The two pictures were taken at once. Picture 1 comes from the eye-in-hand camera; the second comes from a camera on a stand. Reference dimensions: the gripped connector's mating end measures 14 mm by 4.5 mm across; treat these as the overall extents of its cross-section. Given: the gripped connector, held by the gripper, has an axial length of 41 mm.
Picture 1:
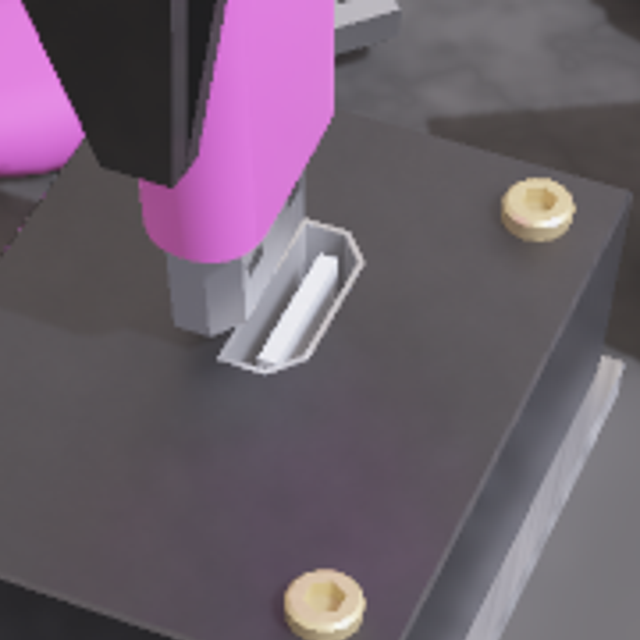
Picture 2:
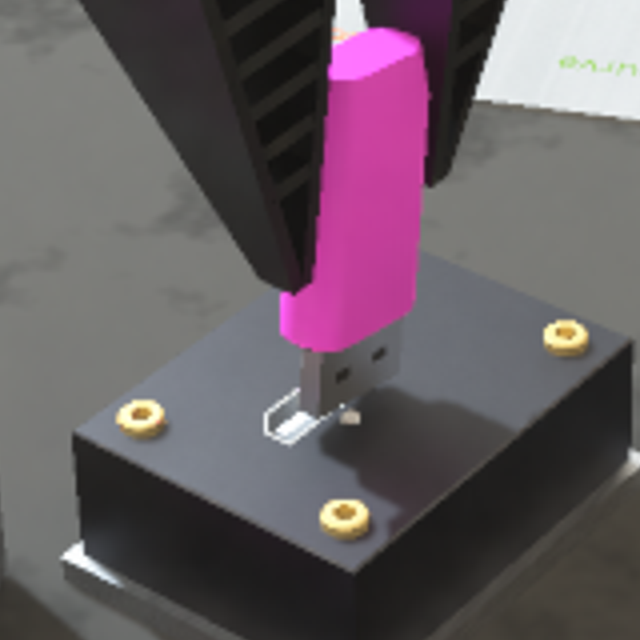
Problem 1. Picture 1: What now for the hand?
Swing the gripped connector's upper end 2.7° to the right and 7.0° further from the camera, pivoting on its bottom. Shift the gripped connector 4 mm to the right and 1 mm nearer to the camera. Then push it straight in.
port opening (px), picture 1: (298, 299)
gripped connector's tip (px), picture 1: (246, 261)
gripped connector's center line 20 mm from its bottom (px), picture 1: (231, 30)
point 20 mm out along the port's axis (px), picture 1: (306, 47)
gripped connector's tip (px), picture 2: (343, 390)
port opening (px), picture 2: (313, 401)
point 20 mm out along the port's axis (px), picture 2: (307, 251)
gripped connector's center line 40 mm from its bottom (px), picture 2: (362, 58)
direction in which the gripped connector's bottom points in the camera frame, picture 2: [-0.05, 0.90, 0.44]
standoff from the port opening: 3 mm
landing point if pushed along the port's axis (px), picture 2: (344, 410)
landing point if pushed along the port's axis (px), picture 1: (246, 291)

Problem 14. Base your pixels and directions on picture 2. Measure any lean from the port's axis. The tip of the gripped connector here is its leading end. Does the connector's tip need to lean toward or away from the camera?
It needs to lean away from the camera.

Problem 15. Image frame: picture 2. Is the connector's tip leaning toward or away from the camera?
It's leaning toward the camera.
